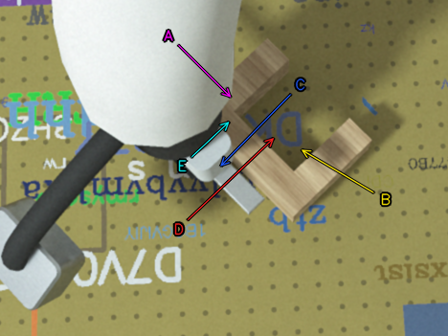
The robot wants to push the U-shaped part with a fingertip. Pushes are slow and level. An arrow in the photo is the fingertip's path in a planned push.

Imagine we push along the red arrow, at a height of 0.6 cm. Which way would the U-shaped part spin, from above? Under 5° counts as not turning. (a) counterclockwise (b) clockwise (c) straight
c
